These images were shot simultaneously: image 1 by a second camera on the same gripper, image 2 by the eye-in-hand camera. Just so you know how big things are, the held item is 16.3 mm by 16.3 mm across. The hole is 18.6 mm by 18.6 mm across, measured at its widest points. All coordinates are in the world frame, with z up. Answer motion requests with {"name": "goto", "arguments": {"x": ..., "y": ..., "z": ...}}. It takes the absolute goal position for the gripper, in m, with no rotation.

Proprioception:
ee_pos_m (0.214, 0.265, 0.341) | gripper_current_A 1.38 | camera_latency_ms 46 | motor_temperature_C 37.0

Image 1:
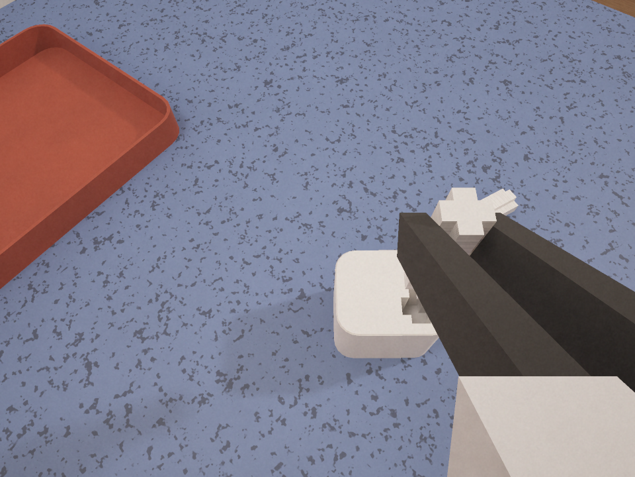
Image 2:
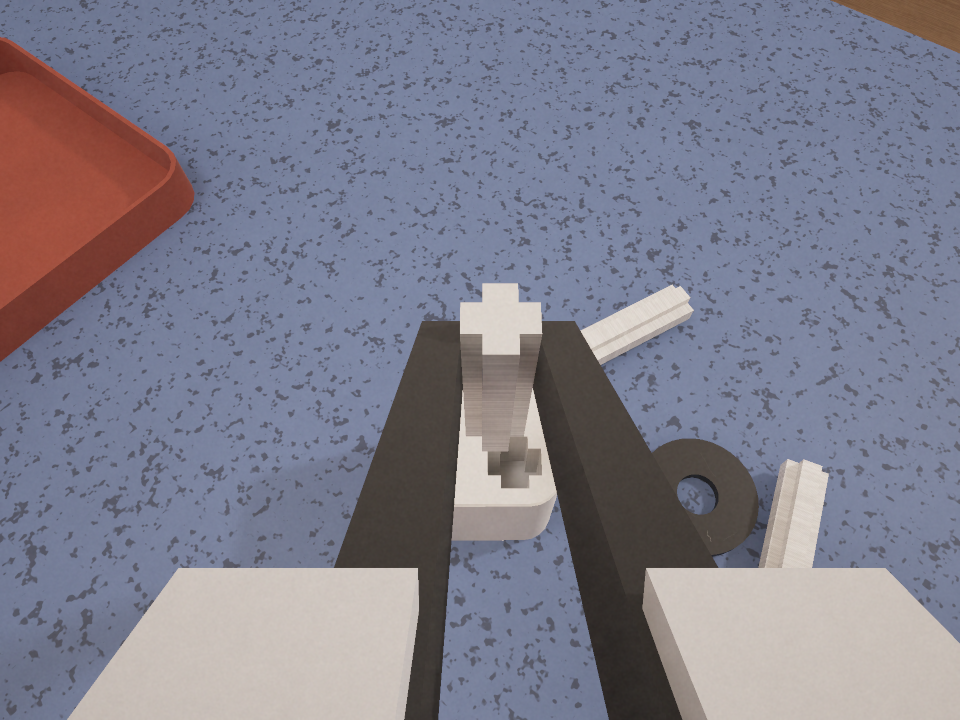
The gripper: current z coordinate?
0.341 m

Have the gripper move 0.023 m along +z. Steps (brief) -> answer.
Now at (0.214, 0.265, 0.341)
Move by (0.000, 0.000, 0.023)
x: 0.214 + 0.000 = 0.214
y: 0.265 + 0.000 = 0.265
z: 0.341 + 0.023 = 0.364
Final answer: {"name": "goto", "arguments": {"x": 0.214, "y": 0.265, "z": 0.364}}
